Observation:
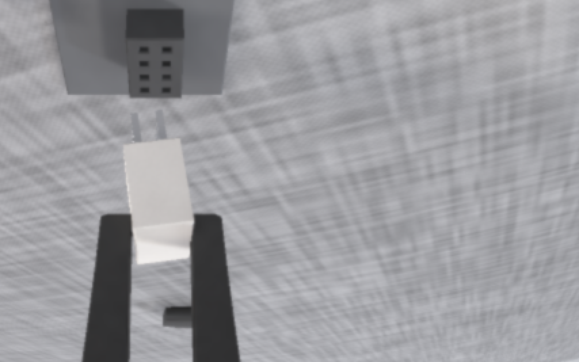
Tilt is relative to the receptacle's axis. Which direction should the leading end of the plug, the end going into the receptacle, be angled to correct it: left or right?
right

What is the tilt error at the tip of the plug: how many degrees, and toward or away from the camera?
2.2° toward the camera

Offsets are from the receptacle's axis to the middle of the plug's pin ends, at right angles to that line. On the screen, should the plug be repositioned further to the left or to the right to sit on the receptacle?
It should be repositioned further to the right.

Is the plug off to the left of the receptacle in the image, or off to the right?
It's off to the left.
